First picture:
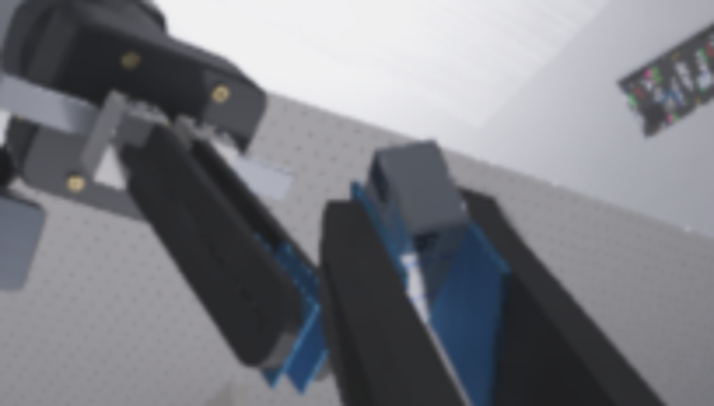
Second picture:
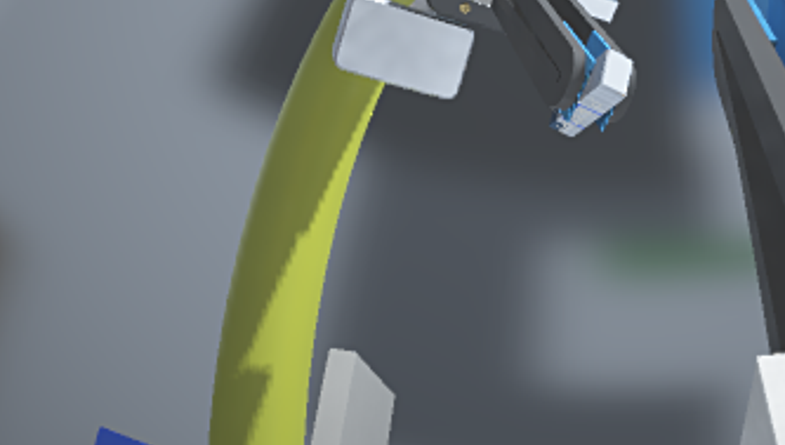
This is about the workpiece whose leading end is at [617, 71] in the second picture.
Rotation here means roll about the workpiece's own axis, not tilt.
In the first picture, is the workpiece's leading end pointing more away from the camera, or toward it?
away

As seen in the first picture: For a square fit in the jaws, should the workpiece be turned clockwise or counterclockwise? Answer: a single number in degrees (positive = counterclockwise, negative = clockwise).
-12.7
